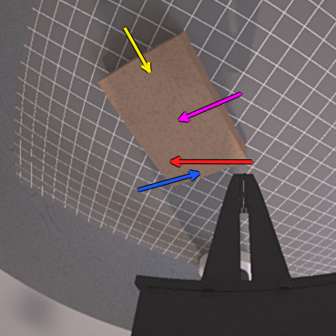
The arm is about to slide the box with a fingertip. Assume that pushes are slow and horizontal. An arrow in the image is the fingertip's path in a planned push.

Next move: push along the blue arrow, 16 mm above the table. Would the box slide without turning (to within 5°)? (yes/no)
no
